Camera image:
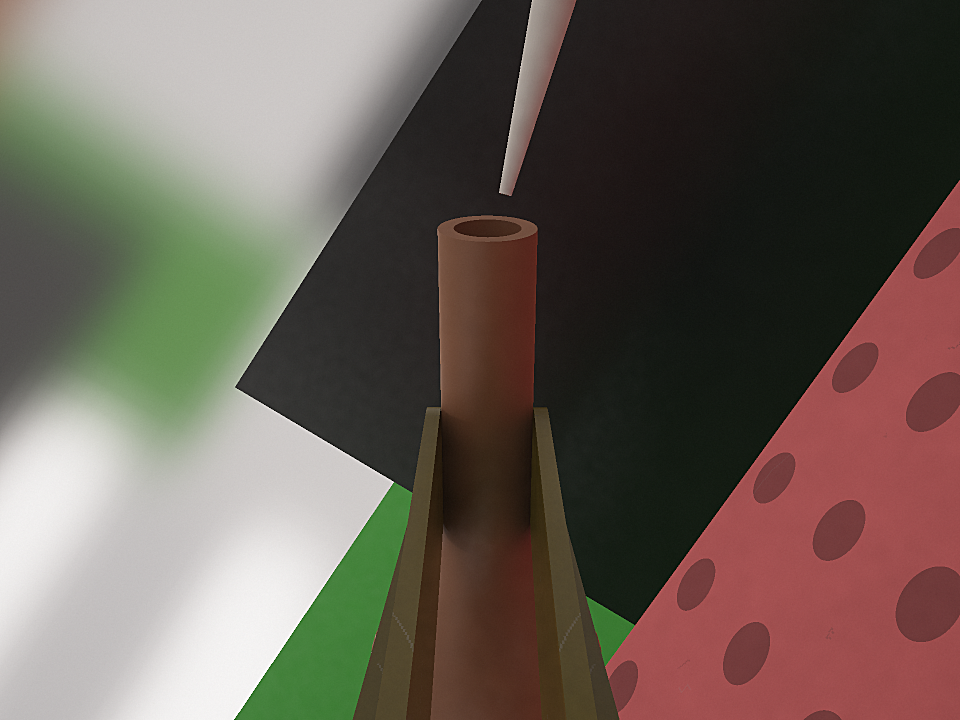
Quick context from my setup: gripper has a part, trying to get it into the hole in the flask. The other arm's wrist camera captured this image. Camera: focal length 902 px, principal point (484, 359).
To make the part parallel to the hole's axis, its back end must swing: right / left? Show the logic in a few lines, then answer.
Leading end at (505, 194)
20 mm back along its center line: (542, 44)
If it were straight, that would be at (506, 37)
The difference has a component of 37.0 px right
At about 7.76 px/mm, that's 37.0 / 7.76 = 4.8 mm
Its back end leans asin(4.8 / 20) = 14° that way, so its leading end points left
Answer: left
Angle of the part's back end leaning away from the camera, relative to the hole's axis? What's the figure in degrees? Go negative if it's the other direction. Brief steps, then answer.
If it were straight, the part would be seen about 77° from end-on
It's seen about 92° from end-on
Its back end leans 92 - 77 = 15° away from the camera, so its leading end points toward the camera
Answer: 15
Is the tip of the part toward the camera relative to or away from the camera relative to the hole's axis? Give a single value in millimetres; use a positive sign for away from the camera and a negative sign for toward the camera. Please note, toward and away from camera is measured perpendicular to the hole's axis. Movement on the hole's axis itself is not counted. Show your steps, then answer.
Leading end at (505, 194), hole at (487, 228)
Gap along the axis ≈ 4.4 mm
Pushed straight in, it lands at (504, 226)
Its miss has a component of 1.8 px away from the camera
Scale that way ≈ 1.91 px/mm
Offset = 1.8 / 1.91 = 0.9 mm
Answer: 0.9
